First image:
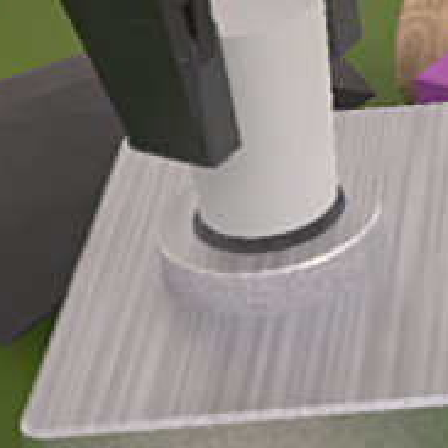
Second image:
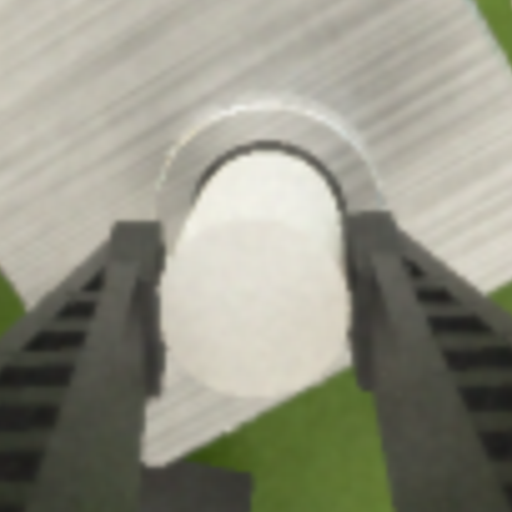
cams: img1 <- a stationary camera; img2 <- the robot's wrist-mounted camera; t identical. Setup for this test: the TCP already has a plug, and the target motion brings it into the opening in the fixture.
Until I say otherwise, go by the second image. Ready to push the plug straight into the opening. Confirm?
Yes. It's lined up and straight, so push it straight in.
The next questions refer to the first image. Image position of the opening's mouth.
[269, 211]
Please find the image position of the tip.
[268, 199]
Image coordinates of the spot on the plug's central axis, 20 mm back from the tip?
[250, 73]
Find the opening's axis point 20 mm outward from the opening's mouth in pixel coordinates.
[251, 86]
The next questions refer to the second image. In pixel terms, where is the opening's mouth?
[268, 216]
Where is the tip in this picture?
[267, 220]
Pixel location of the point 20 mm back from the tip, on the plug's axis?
[258, 273]
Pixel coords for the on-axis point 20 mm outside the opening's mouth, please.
[259, 268]
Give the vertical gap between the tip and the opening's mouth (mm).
2.0
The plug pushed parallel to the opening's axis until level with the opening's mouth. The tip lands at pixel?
[268, 215]
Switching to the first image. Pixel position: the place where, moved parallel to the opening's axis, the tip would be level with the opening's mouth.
[270, 211]
